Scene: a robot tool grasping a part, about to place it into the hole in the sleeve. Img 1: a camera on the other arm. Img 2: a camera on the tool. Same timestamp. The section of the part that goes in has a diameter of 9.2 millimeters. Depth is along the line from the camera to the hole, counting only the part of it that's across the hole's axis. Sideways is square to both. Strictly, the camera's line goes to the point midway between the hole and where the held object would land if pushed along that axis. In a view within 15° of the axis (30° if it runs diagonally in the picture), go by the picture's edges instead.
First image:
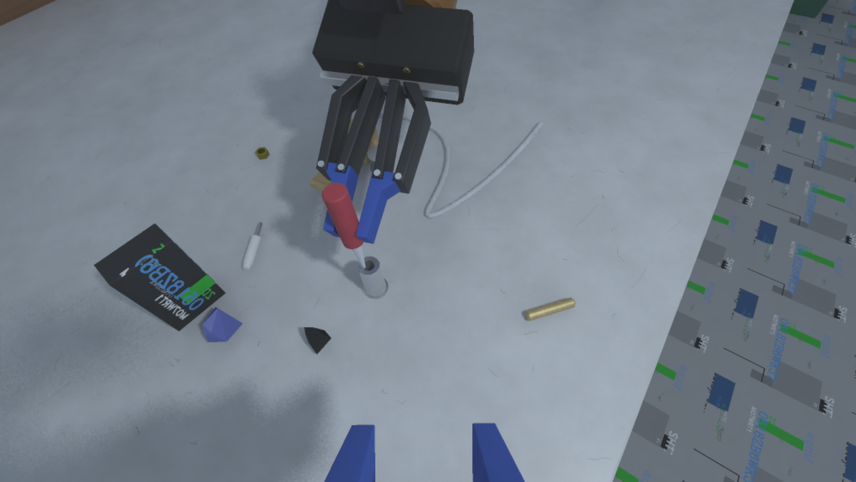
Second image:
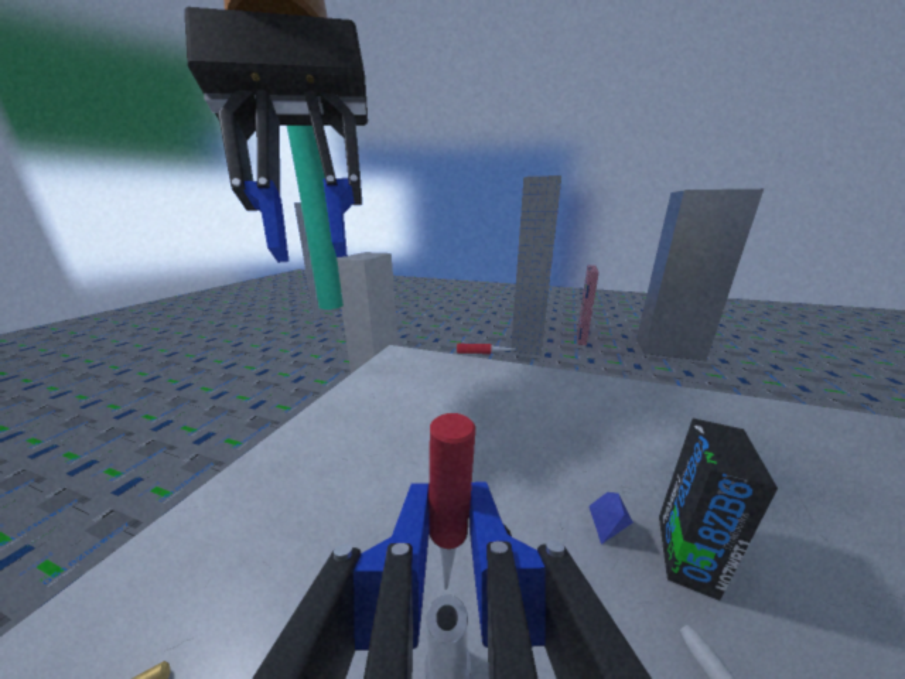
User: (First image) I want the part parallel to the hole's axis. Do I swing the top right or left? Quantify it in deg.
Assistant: 1° right
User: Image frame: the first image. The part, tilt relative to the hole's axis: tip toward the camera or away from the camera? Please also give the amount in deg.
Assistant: 2° toward
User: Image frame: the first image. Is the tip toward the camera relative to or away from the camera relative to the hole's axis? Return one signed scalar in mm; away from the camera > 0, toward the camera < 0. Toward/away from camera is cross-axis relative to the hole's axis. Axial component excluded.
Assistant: -5.7
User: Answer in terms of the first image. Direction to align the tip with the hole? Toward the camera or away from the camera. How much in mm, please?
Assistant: 5.7 mm away
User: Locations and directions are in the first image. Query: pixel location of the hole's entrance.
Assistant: [368, 265]
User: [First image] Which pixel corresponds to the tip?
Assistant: [364, 267]
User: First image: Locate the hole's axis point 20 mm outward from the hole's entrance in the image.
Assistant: [364, 252]
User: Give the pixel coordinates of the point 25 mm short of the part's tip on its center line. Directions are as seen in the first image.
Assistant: [357, 249]
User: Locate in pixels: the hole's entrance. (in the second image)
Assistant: [447, 617]
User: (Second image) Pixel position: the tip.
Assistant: [446, 587]
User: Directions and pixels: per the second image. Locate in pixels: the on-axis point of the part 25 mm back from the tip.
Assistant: [447, 550]
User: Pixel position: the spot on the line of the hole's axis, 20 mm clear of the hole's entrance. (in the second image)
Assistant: [446, 589]
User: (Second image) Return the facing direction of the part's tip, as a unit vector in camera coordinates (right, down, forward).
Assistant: [-0.03, 0.92, 0.39]
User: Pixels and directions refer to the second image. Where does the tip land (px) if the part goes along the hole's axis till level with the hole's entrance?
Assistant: [446, 600]
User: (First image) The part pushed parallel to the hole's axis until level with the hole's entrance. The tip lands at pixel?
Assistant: [366, 272]
